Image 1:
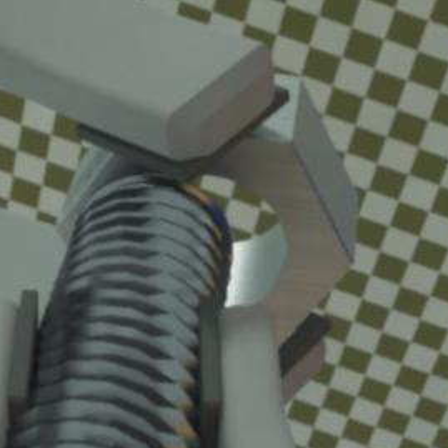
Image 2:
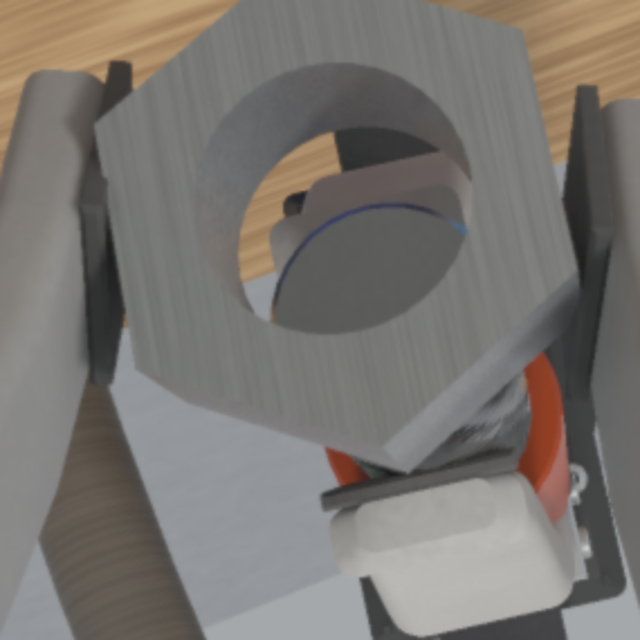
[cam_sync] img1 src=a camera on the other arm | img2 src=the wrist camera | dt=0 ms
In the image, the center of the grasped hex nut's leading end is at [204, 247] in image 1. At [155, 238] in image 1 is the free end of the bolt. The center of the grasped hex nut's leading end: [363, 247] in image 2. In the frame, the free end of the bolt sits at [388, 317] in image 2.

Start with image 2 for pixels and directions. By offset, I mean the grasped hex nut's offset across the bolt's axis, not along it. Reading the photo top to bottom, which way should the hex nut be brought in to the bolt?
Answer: Toward the bottom
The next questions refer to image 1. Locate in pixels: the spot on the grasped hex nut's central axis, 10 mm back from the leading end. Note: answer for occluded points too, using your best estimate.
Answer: [213, 205]
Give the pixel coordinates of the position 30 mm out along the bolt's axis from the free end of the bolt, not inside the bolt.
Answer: [185, 120]
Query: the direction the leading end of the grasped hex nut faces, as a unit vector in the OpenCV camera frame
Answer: [-0.06, 0.57, -0.82]
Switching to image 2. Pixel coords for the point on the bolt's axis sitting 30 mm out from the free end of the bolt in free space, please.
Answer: [343, 233]
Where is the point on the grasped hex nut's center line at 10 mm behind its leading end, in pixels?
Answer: [346, 218]
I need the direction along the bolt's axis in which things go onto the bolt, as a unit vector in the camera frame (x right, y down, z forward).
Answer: [0.01, 0.25, 0.97]
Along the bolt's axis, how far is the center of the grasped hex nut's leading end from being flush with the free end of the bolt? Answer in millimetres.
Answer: 0.5 mm
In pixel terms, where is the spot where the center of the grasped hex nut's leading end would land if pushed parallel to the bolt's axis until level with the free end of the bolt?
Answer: [364, 249]
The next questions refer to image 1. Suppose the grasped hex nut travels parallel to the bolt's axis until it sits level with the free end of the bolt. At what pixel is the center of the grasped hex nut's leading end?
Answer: [203, 249]
